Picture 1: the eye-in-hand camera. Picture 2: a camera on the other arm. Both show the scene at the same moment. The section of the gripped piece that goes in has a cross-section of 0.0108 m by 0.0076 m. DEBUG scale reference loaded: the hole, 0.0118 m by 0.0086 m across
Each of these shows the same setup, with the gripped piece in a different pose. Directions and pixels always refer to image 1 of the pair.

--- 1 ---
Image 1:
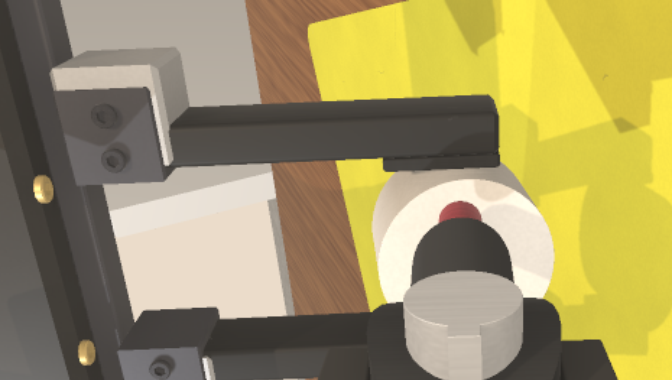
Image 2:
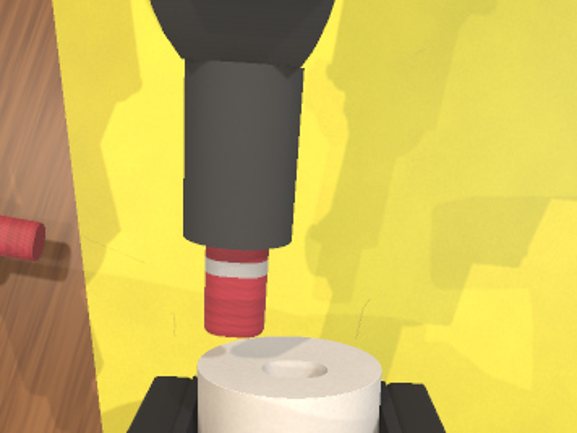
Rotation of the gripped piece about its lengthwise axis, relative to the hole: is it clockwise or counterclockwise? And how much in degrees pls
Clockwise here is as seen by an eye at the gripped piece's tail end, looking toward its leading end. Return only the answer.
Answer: 0.0 degrees

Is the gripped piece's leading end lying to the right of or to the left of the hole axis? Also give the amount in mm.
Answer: Right, 5 mm

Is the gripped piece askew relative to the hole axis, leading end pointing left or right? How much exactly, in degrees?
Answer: Right, 7.9 degrees

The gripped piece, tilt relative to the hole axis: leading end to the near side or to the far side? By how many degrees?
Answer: Near side, 0.6 degrees
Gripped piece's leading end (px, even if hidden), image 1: x=460, y=228
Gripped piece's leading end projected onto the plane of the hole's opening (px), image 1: x=455, y=216
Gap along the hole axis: 7 mm

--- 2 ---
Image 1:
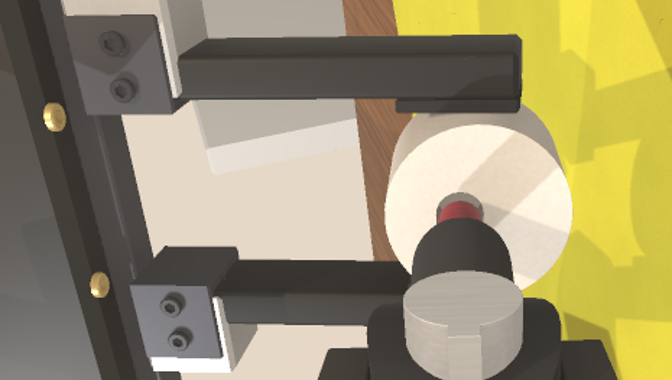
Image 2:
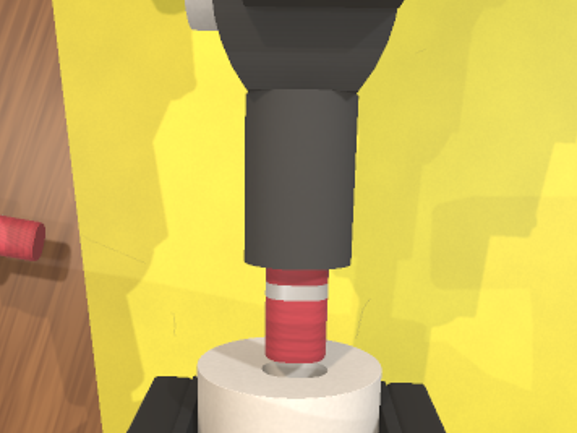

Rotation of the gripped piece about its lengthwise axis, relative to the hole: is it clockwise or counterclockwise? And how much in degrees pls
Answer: 0.0 degrees

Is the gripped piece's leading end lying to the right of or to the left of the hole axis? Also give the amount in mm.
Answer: 0 mm

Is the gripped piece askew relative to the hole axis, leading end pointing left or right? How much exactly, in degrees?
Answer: 0.0 degrees

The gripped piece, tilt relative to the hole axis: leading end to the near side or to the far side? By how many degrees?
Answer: 0.0 degrees
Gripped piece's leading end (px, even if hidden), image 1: x=460, y=228
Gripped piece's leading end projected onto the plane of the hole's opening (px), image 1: x=460, y=223
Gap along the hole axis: 2 mm
